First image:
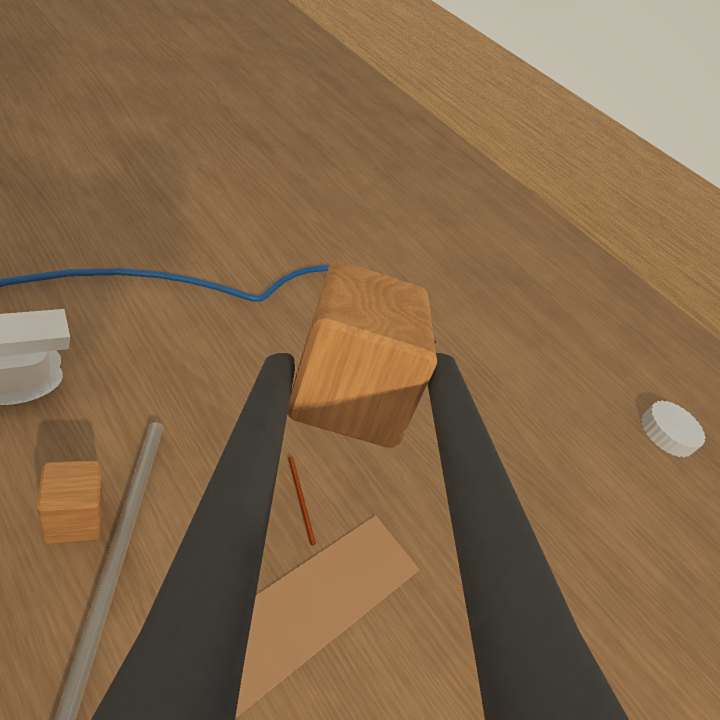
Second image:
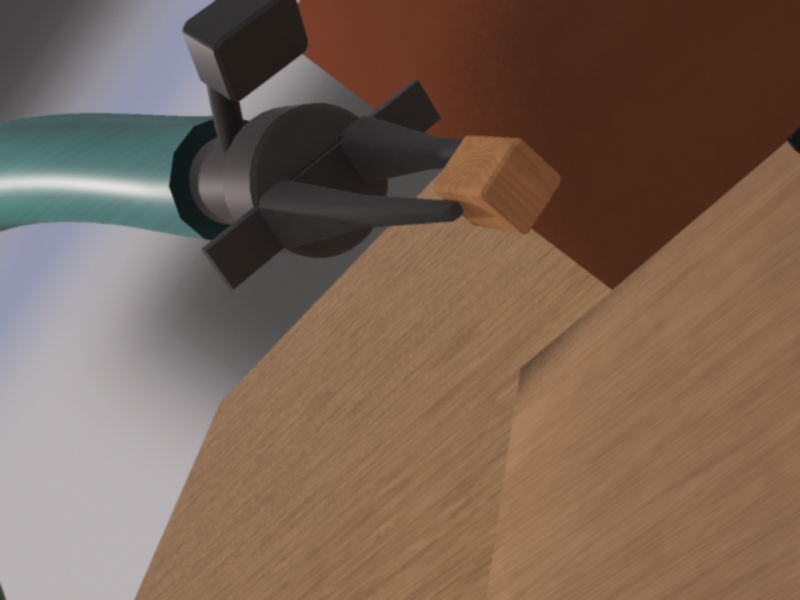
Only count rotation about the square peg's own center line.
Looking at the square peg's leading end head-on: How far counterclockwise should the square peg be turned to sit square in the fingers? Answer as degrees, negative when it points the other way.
-18
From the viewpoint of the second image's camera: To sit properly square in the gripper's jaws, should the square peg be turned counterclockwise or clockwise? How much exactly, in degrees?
18 degrees clockwise
